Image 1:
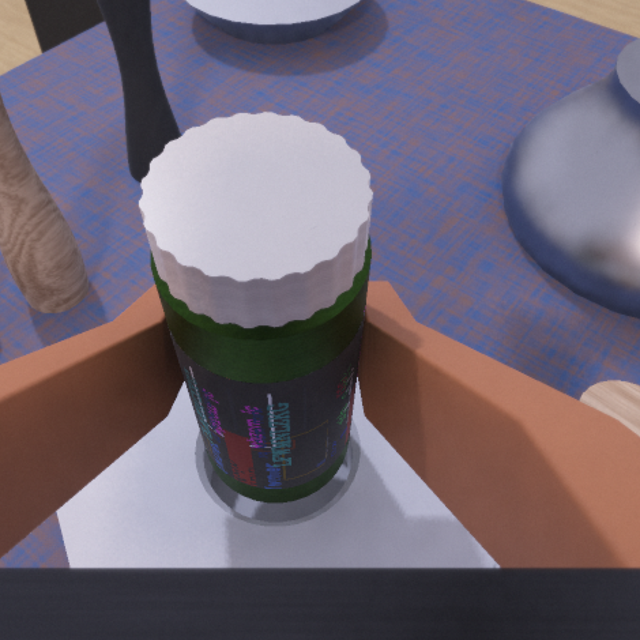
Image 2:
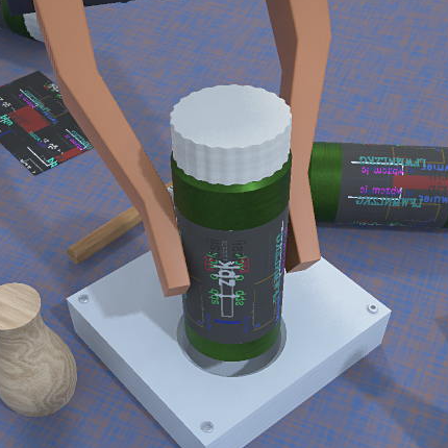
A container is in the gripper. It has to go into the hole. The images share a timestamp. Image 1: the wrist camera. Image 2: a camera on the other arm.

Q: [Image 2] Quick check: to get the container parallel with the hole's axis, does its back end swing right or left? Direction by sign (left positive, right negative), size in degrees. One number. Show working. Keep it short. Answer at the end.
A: Bottom at (232, 329)
50 mm back along its center line: (231, 228)
If it were straight, that would be at (235, 236)
The difference has a component of 4.0 px left
At about 2.94 px/mm, that's 4.0 / 2.94 = 1.4 mm
Its back end leans asin(1.4 / 50) = 2° that way, so its bottom points right
Final answer: -2

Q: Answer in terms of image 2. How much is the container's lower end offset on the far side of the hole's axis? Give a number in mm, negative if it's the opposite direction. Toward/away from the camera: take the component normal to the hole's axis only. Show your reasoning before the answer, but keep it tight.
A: Image 2: bottom at (232, 329), hole at (231, 332)
Image 1: bottom at (277, 436), hole at (278, 446)
Let g be the gap along the axis, d the offset away from image 2's camera, and s the offset to the right in image 2
s ≈ 0.4 mm
In image 2 it looks 1.3 mm out along the axis: 0.63 g + 0.78 d = 1.3
In image 1 it looks 2.8 mm out along the axis: 0.47 g - 0.81 d + 0.34 s = 2.8
Solving: g = 3.6 mm, d = -1.2 mm
Final answer: -1.2

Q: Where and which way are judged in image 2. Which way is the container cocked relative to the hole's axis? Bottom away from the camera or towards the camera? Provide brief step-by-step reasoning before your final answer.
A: If it were straight, the container would be seen about 39° from end-on
It's seen about 43° from end-on
Its back end leans 43 - 39 = 4° away from the camera, so its bottom points towards the camera
Final answer: Towards
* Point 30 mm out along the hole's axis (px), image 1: (273, 385)
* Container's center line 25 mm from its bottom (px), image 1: (273, 392)
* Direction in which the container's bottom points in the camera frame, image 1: [-0.01, 0.56, 0.83]
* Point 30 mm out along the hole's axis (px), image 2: (233, 281)
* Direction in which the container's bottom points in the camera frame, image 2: [0.03, 0.64, 0.76]
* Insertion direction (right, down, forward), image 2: [0.01, 0.58, 0.81]
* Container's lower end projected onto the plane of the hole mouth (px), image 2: (232, 334)
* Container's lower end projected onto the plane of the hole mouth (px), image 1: (278, 442)
